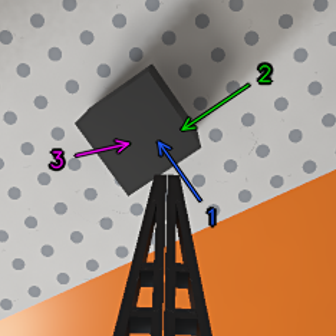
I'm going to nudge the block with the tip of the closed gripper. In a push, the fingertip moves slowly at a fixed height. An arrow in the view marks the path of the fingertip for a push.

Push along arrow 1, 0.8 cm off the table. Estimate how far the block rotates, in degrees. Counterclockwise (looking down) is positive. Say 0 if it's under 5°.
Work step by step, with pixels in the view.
The push goes from [200, 200] to [158, 142].
In the view, it goes mostly up.
The center of mass is at [140, 125]. Projected to the push's height, it's at [142, 120].
The push's line passes through the center of mass.
Pushing up, through the center of mass, slides it with almost no turn.
Answer: 0
